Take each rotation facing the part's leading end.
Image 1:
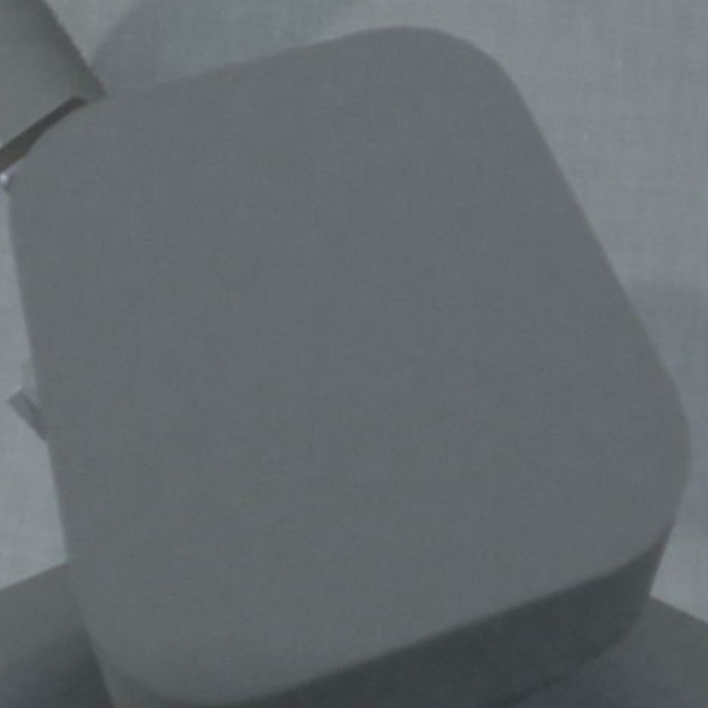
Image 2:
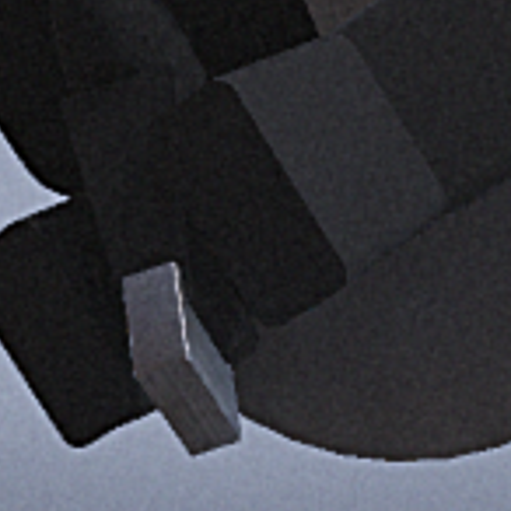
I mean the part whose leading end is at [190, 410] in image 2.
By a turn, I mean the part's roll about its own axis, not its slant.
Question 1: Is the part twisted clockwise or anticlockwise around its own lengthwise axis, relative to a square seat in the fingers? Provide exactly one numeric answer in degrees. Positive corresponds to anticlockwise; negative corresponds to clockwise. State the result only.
-20

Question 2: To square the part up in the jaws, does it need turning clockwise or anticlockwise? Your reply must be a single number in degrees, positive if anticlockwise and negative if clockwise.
20
